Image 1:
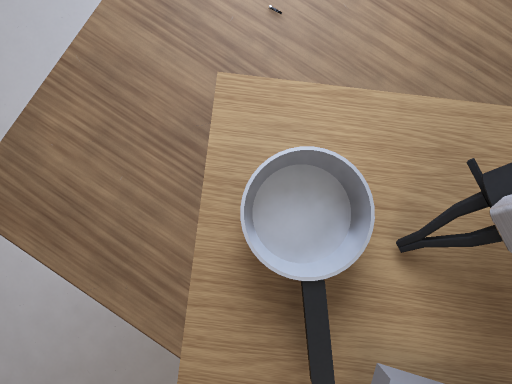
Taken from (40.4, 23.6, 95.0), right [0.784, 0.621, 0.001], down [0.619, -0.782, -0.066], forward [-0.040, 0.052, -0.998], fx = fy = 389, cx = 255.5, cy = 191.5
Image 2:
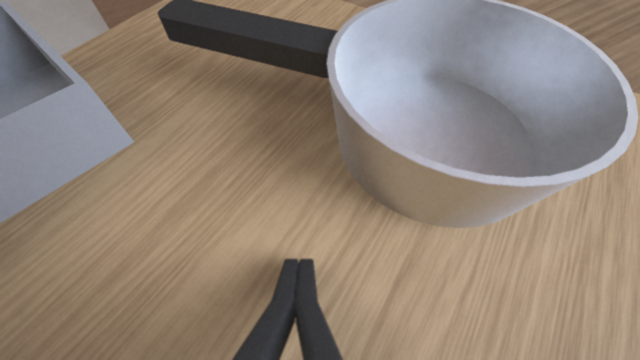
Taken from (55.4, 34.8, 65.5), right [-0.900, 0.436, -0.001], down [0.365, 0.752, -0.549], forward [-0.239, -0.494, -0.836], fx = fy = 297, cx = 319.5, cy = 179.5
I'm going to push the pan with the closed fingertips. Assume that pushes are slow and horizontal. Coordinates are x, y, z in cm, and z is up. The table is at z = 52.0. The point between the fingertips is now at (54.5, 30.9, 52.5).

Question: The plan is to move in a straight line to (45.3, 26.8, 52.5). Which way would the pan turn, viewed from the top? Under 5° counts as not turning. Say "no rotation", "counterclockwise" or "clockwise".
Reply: no rotation

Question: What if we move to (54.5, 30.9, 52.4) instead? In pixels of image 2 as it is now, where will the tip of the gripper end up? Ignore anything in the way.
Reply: (299, 271)

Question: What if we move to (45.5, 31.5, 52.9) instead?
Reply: (472, 197)

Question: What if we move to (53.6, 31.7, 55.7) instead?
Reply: (327, 251)
